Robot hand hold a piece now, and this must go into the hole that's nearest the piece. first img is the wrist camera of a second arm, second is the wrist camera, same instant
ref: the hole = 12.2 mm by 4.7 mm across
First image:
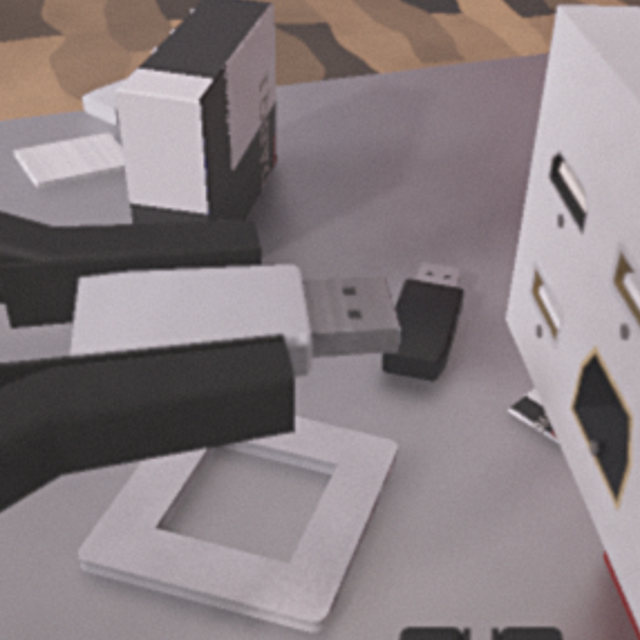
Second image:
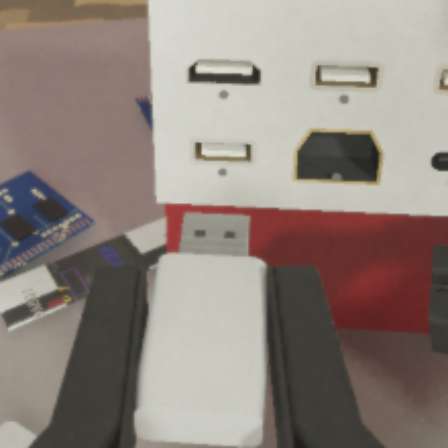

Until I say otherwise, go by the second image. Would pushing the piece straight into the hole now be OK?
Yes. It's lined up and straight, so slide it straight in.

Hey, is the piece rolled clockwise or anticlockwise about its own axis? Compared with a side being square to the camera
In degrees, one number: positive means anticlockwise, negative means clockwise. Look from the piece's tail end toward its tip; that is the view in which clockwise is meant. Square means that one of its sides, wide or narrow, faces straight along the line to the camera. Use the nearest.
+4
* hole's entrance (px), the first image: (545,303)
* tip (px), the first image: (392,313)
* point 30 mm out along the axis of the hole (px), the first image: (340,316)
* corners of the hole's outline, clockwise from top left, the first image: (536,266), (561,316), (555,342), (531,292)
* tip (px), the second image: (216,222)
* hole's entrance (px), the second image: (223,152)
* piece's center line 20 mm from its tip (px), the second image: (209,306)
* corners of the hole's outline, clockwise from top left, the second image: (194,141), (251,144), (251,162), (194,159)
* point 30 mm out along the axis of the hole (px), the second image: (214,250)
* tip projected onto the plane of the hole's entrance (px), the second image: (223,152)
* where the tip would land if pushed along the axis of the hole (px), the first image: (545,304)
